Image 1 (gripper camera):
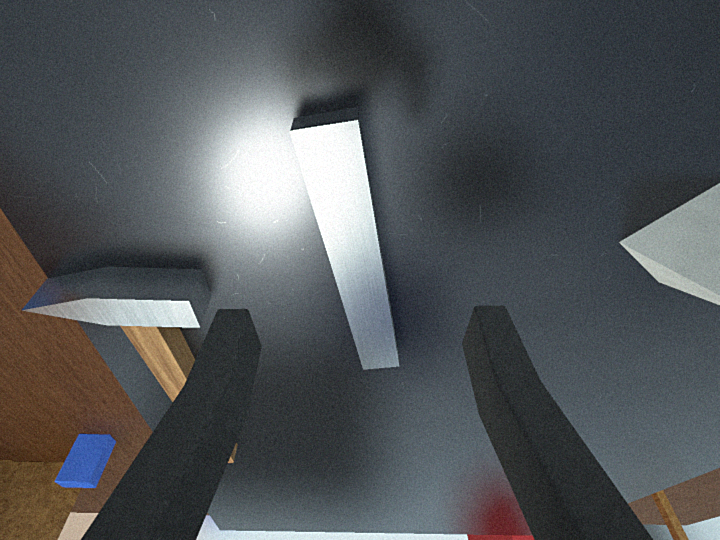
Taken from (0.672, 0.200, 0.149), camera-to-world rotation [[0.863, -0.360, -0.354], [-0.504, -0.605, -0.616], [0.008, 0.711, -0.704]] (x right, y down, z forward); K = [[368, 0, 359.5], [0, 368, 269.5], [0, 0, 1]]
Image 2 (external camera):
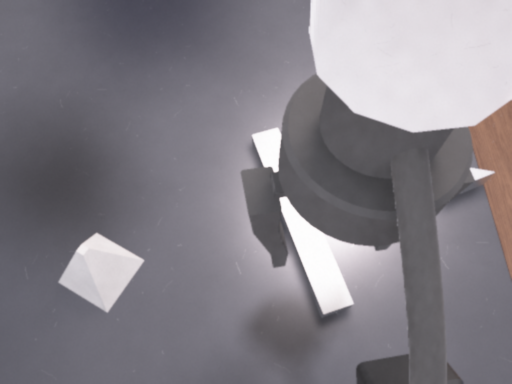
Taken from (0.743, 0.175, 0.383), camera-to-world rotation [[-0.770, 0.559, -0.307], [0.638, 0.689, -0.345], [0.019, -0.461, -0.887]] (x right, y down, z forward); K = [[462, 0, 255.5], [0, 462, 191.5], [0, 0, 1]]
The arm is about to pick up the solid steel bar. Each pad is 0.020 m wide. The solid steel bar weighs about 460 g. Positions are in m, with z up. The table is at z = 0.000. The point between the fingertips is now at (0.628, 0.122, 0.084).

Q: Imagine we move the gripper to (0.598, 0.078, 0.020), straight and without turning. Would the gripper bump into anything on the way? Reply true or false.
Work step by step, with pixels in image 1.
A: Path of the gripper's tip: (361, 328) to (353, 286)
Height above the table: 0.084 m to 0.020 m
Nothing is in the way.
Answer: false

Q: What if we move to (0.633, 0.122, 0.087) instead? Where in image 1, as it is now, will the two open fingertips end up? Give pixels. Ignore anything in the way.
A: (267, 332) and (486, 329)

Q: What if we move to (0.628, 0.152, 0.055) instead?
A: (206, 199) and (414, 196)
